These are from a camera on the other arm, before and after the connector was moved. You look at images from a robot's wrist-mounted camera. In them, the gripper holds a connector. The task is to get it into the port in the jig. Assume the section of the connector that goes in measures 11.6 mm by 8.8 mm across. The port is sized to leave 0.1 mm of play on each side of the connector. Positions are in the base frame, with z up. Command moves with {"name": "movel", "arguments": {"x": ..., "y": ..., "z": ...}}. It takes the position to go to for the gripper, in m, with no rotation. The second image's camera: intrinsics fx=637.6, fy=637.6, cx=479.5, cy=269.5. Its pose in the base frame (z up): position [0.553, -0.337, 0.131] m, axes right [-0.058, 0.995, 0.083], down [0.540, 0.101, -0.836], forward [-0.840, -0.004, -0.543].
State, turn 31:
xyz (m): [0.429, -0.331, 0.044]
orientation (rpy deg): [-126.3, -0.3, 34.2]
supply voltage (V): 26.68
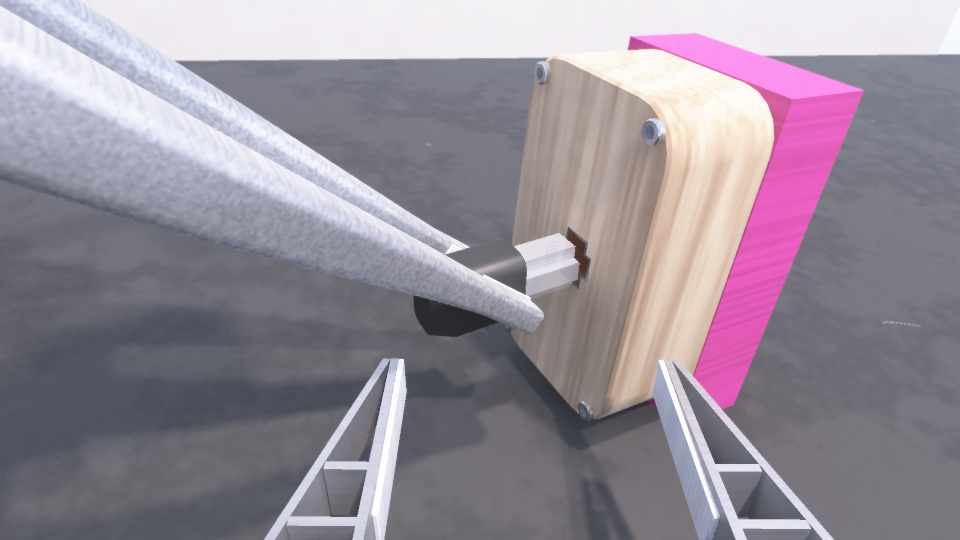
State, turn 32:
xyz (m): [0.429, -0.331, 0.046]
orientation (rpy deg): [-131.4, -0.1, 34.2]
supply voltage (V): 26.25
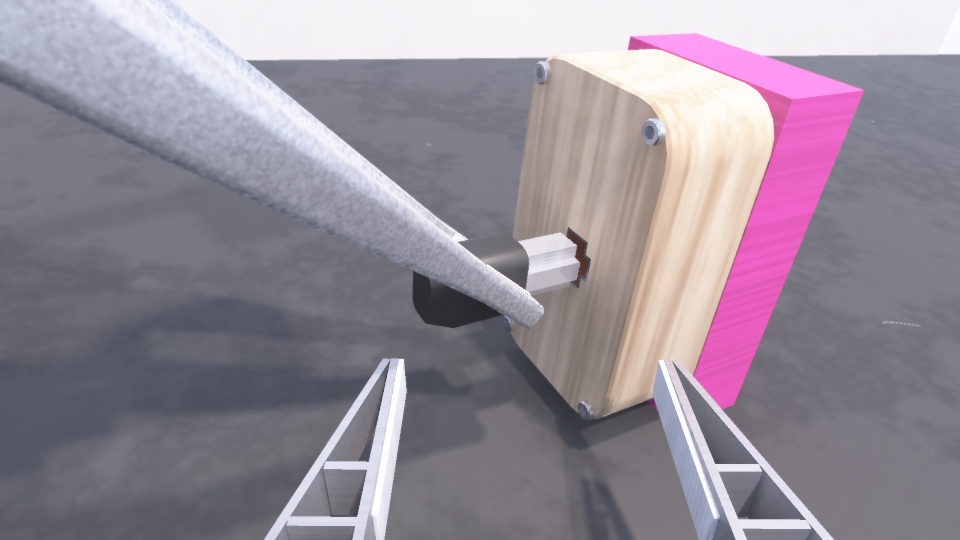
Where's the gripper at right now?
[0.429, -0.331, 0.046]
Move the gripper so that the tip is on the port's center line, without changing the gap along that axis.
{"name": "movel", "arguments": {"x": 0.429, "y": -0.331, "z": 0.046}}
